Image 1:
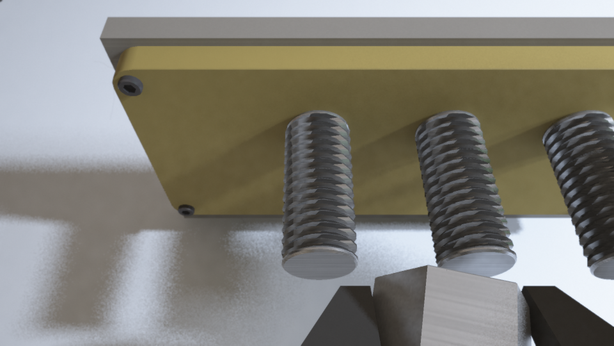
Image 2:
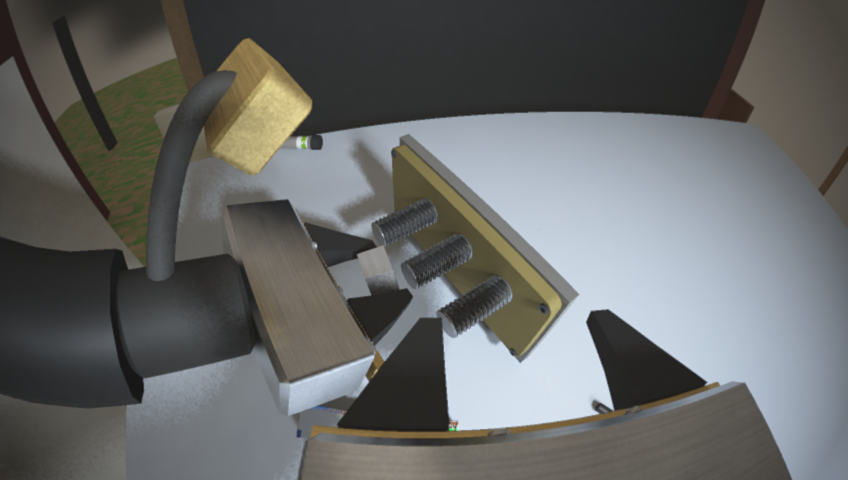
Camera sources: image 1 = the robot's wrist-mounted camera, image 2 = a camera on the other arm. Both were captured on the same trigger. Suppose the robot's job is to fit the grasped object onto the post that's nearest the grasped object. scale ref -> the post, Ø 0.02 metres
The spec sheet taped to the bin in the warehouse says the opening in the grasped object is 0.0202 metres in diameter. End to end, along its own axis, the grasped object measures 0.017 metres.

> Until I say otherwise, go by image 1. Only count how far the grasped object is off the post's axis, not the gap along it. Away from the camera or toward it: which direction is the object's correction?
Away from the camera.
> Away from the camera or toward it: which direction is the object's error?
Toward the camera.
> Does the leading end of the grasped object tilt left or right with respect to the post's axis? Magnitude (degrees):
right, 13°
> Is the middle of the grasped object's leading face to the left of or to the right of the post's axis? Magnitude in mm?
left, 7 mm
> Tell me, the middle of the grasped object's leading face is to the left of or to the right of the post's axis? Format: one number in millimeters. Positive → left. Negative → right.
+7
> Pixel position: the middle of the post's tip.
(476, 266)
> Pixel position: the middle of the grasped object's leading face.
(451, 292)
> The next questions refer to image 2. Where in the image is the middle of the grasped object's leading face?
(391, 271)
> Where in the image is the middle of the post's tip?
(408, 276)
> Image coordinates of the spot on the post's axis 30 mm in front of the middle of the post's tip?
(366, 298)
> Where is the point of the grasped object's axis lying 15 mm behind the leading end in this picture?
(369, 279)
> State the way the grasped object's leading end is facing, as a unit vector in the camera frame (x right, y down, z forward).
[0.93, -0.32, 0.18]
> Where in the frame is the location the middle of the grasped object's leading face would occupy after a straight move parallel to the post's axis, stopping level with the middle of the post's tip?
(401, 266)
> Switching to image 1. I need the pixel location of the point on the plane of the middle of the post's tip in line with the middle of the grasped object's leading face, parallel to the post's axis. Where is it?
(446, 264)
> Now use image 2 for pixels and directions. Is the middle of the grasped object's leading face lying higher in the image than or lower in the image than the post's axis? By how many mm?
higher, 8 mm
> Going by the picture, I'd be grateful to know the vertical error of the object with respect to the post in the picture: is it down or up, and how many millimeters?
Up, 8 mm
